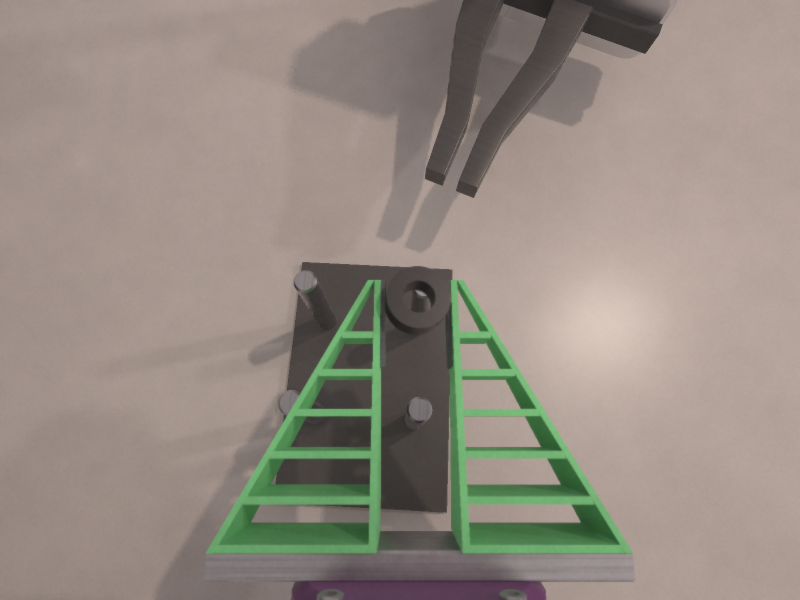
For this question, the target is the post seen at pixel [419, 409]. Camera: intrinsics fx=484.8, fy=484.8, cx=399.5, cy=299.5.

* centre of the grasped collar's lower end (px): x=415, y=305
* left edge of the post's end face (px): x=409, y=409
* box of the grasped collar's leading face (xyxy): [384, 276, 444, 335]
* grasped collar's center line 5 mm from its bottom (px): x=417, y=299
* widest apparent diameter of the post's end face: 22 px
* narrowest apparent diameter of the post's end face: 21 px
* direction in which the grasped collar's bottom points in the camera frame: [-0.10, 0.29, 0.95]
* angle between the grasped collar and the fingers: 93 degrees
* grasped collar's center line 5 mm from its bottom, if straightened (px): x=415, y=299
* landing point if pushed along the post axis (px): x=412, y=325
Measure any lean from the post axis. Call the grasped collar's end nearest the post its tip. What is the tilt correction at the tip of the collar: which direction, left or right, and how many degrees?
Right, 5°
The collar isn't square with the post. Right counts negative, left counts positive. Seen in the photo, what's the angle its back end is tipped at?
-5°
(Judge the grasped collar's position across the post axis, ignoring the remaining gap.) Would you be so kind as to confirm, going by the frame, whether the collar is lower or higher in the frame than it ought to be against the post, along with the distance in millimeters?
Higher, 25 mm
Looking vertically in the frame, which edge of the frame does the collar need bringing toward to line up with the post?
The bottom edge
